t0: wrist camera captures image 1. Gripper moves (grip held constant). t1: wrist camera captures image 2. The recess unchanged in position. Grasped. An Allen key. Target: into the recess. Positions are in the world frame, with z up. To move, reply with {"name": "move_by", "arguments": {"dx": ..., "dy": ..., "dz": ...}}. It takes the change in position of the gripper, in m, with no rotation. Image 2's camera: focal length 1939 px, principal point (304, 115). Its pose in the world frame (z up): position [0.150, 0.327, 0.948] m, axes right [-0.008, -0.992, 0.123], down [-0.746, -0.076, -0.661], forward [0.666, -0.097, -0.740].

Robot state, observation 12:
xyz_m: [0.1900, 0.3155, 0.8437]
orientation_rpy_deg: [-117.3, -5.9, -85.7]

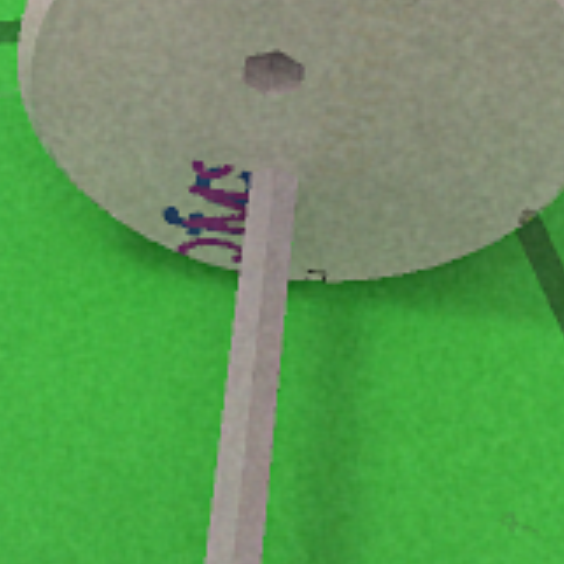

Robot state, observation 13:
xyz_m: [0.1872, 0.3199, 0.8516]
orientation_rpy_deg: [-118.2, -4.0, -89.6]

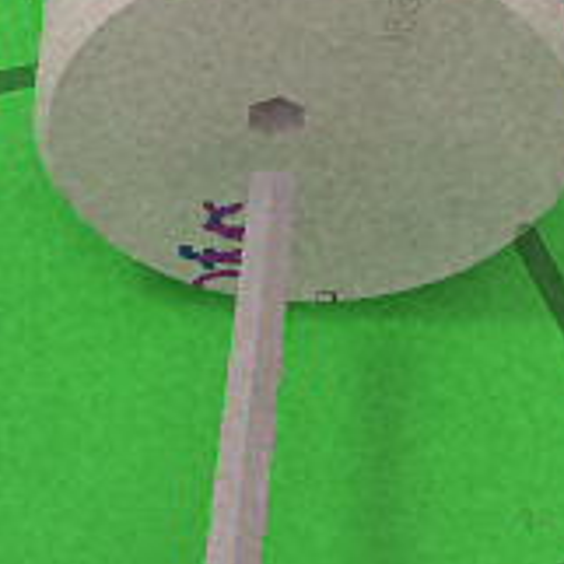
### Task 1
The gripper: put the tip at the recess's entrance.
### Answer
{"name": "move_by", "arguments": {"dx": 0.0031, "dy": 0.0002, "dz": 0.0028}}

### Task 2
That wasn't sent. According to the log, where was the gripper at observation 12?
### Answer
[0.1900, 0.3155, 0.8437]
